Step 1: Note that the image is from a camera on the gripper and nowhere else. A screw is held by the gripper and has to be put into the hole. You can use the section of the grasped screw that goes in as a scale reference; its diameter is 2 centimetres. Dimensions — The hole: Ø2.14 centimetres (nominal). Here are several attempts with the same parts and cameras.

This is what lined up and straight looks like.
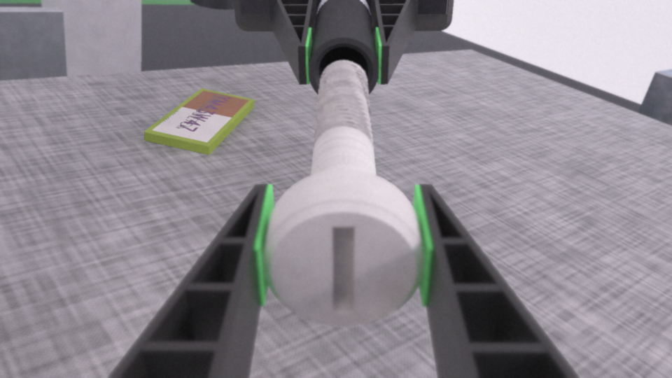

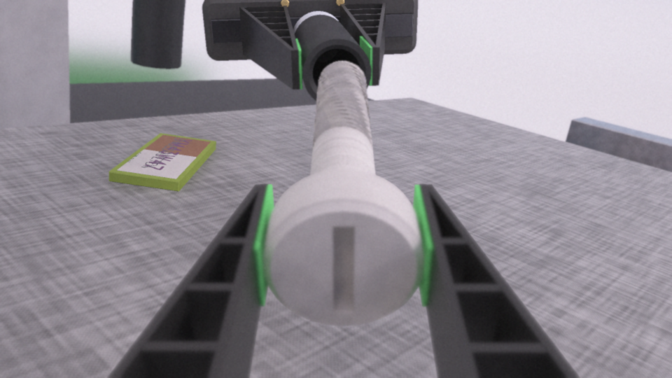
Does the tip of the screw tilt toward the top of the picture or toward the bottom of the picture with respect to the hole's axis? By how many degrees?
Up, 7 degrees

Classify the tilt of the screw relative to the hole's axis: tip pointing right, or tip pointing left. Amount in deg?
Right, 7 degrees
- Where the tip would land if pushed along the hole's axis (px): x=337, y=74
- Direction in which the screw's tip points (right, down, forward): [0.01, -0.52, 0.86]
